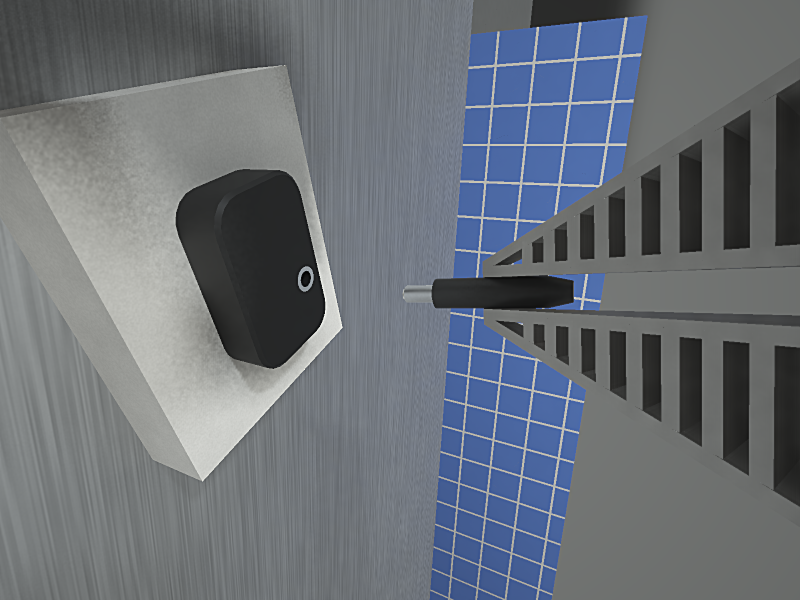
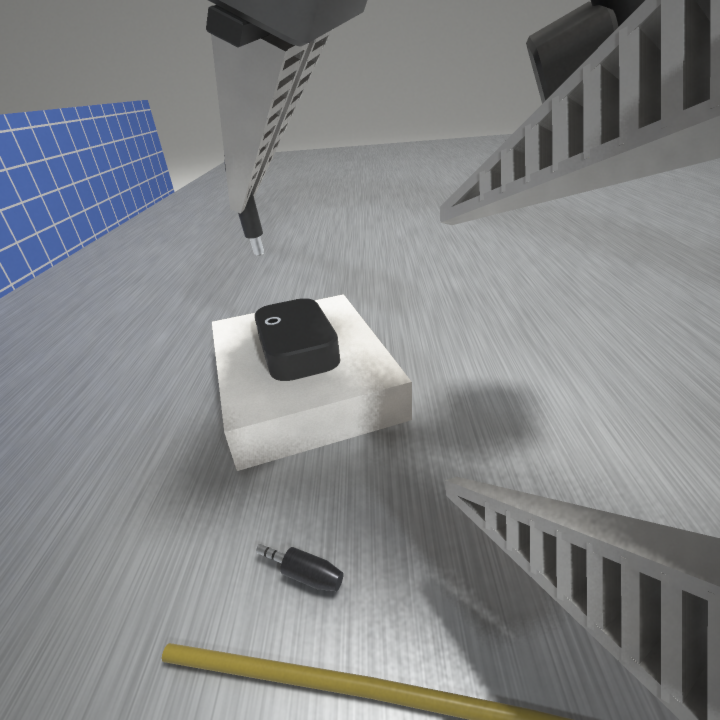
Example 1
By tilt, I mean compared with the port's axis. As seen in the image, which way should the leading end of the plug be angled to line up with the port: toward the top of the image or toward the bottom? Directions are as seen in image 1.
top

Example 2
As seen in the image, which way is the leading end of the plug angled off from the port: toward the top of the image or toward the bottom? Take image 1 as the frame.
bottom

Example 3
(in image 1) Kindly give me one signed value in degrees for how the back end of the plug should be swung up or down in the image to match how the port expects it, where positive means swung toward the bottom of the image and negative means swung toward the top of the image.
+9°
